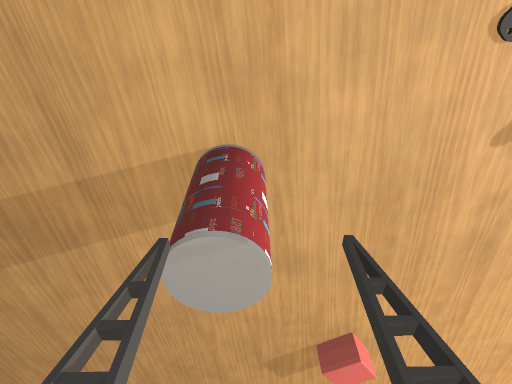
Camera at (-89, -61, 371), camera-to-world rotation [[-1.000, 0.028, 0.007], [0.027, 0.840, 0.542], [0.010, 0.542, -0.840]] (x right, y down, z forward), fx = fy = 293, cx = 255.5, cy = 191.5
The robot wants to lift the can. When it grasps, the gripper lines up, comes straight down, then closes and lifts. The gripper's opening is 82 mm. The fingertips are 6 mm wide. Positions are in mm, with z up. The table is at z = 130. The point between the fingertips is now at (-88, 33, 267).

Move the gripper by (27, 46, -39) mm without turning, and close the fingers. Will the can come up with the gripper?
Yes

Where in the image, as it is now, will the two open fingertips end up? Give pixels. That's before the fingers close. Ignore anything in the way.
(156, 254) and (278, 252)
